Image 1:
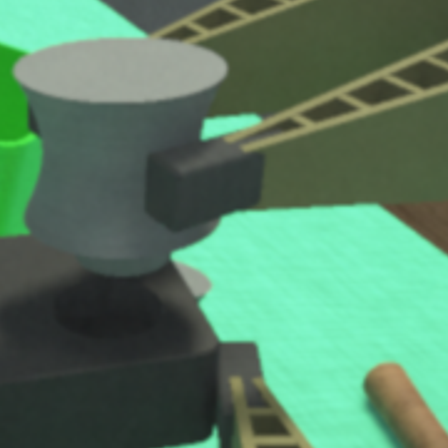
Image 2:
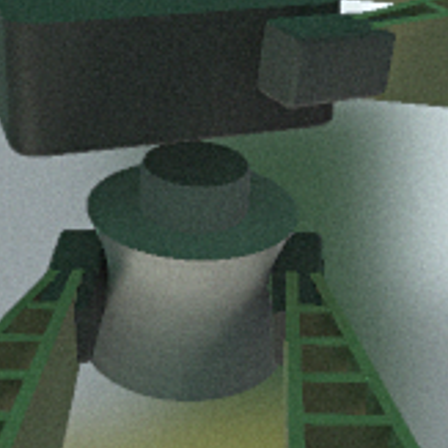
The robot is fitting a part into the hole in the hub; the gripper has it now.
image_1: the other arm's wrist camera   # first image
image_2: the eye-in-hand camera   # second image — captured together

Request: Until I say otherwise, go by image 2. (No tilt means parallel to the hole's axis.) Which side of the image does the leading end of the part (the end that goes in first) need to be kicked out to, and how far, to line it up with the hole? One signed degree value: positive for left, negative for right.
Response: 2°
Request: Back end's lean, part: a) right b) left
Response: b
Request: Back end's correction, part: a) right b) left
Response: a
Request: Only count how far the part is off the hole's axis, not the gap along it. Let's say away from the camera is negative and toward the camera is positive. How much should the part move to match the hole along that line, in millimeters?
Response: -3 mm
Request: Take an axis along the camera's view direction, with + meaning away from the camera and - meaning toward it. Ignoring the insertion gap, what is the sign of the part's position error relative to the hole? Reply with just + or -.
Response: -
